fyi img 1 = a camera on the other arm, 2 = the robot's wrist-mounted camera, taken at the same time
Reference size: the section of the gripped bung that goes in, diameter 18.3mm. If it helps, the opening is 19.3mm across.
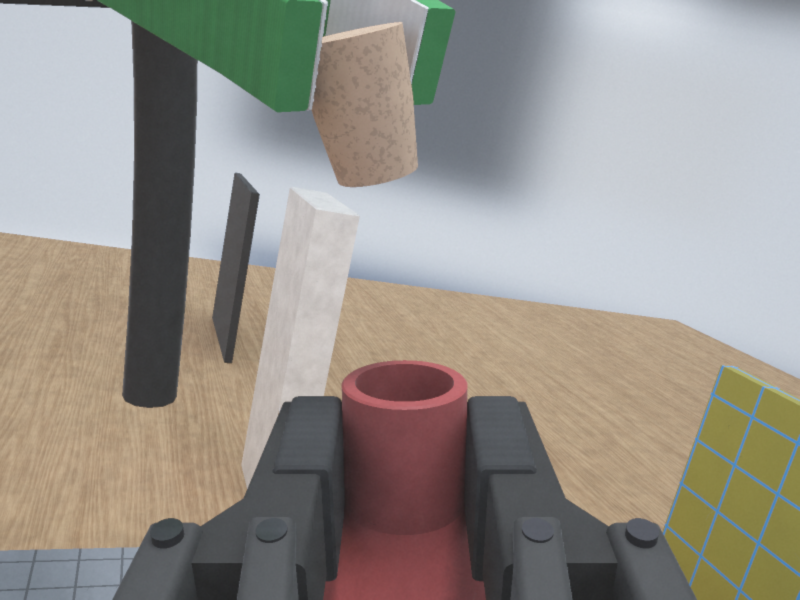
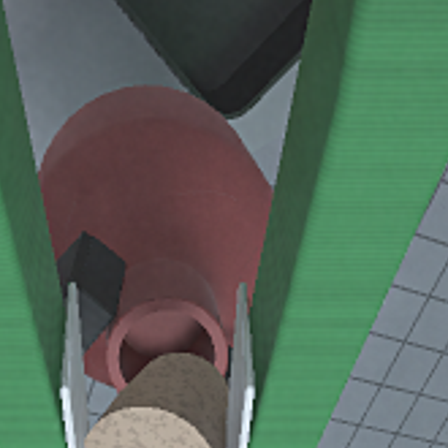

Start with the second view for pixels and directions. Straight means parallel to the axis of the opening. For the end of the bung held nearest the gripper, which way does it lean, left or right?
left
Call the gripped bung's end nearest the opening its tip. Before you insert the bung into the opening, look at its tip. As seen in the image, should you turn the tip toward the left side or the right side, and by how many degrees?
The left side, 14 degrees
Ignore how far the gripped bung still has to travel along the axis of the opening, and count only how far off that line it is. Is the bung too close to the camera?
Yes.
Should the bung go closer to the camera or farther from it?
Farther
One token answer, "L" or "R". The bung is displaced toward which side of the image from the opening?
R
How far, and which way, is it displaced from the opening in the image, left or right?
2 mm right
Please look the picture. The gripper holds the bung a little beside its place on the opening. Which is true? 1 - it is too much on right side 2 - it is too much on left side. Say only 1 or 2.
1
